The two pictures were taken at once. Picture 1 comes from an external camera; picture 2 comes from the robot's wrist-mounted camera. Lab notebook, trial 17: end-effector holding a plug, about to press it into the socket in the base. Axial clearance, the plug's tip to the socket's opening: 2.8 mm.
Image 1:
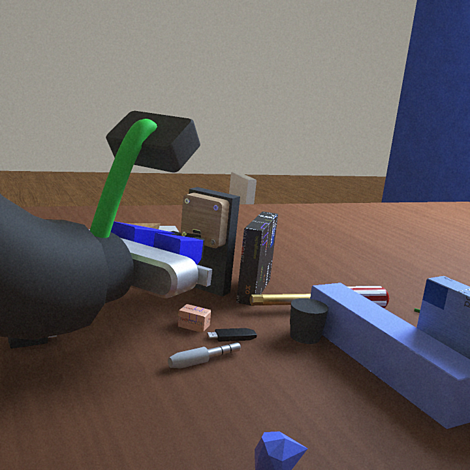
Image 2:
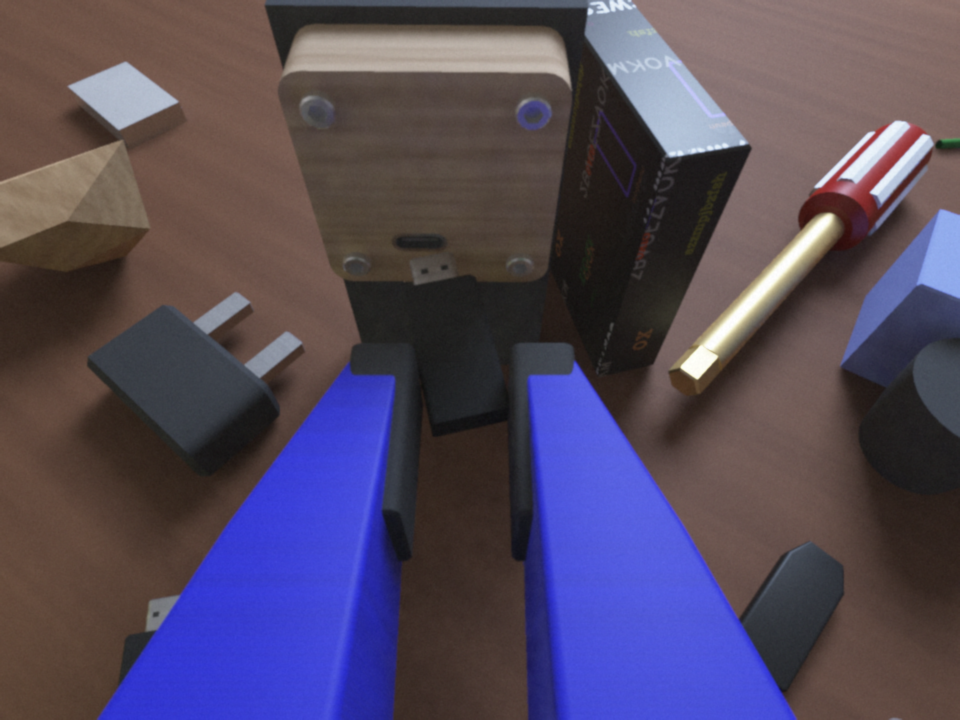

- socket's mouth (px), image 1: (196, 231)
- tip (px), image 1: (196, 234)
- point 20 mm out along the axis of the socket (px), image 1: (184, 236)
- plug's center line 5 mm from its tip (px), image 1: (194, 236)
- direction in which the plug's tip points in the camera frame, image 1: [0.29, -0.40, 0.87]
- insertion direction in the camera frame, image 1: [0.50, -0.19, 0.84]
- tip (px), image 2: (431, 258)
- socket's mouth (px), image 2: (419, 242)
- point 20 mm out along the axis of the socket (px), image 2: (412, 329)
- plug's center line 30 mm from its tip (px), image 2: (468, 409)
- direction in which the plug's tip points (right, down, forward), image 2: [-0.24, -0.90, 0.38]
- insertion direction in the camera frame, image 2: [0.00, -0.84, 0.55]
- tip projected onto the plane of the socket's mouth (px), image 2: (432, 246)
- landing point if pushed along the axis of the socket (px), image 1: (198, 233)
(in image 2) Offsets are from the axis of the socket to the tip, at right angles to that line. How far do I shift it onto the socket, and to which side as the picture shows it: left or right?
2.3 mm to the left
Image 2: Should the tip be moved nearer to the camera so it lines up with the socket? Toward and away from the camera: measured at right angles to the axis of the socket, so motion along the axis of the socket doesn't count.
yes
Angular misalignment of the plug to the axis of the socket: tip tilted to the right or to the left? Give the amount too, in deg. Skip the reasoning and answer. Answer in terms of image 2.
left, 15°
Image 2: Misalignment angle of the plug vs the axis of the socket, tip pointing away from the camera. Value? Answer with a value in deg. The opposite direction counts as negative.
-9
